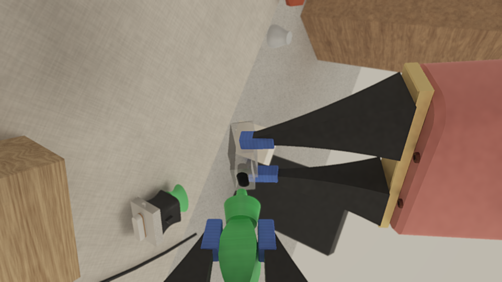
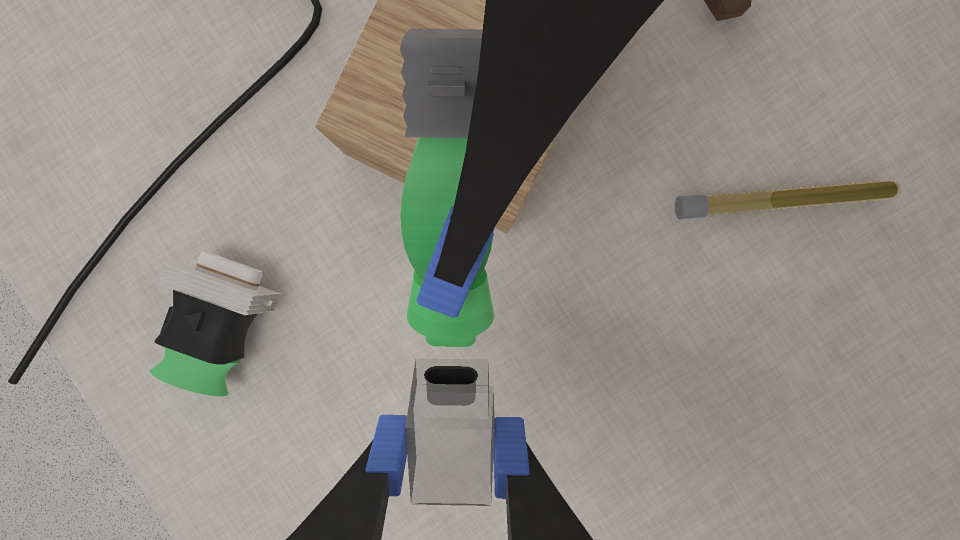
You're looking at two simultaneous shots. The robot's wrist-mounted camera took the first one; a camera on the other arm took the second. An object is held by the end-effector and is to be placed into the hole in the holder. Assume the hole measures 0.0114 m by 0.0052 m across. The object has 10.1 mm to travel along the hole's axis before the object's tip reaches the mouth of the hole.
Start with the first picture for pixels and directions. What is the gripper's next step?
It's lined up and straight, so push it straight in.
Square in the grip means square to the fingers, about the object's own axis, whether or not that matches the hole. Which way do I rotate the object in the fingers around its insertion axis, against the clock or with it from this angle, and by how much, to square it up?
With the clock, 8°
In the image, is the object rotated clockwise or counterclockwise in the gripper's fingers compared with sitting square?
counterclockwise
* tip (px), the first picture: [242, 195]
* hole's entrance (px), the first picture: [243, 179]
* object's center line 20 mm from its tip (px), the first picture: [241, 230]
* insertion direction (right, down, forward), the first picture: [0.01, -0.67, 0.74]
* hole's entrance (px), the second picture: [451, 375]
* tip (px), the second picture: [450, 339]
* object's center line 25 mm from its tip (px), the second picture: [449, 238]
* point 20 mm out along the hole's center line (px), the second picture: [450, 302]
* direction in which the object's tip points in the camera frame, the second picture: [-0.01, 0.85, 0.52]
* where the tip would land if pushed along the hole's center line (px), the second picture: [451, 374]
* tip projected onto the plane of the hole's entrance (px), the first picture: [242, 179]
